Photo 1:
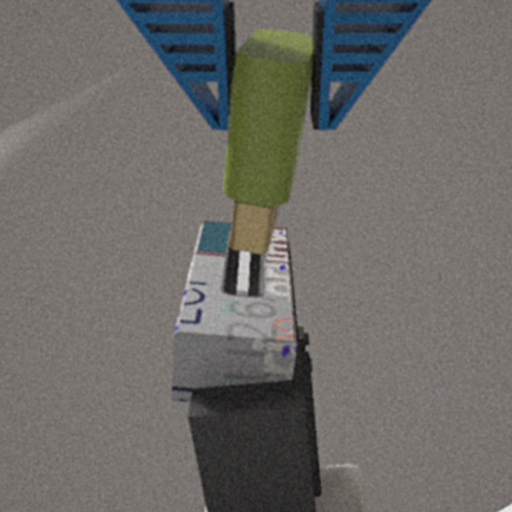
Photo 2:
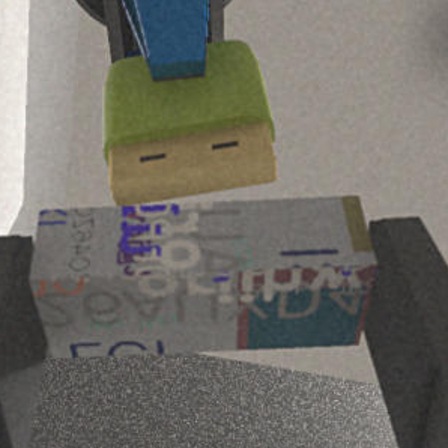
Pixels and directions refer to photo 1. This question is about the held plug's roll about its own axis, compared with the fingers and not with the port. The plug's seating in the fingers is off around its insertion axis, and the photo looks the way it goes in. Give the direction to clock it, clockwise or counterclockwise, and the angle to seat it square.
counterclockwise, 6.2°

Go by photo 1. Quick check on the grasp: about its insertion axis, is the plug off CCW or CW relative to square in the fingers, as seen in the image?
CW

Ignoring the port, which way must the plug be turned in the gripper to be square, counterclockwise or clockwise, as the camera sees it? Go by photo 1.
It must be turned counterclockwise in the gripper.

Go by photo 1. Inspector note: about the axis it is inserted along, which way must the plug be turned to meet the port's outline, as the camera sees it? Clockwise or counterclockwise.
counterclockwise

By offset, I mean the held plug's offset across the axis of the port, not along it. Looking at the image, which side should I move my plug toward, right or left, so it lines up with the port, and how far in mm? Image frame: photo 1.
Left, 2.2 mm

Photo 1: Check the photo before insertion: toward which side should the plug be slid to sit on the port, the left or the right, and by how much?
The left, 2.2 mm

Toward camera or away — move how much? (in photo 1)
5.5 mm away from the camera.

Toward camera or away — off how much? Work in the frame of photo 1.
5.5 mm toward the camera.

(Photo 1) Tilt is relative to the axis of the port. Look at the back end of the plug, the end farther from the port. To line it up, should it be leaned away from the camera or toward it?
Away
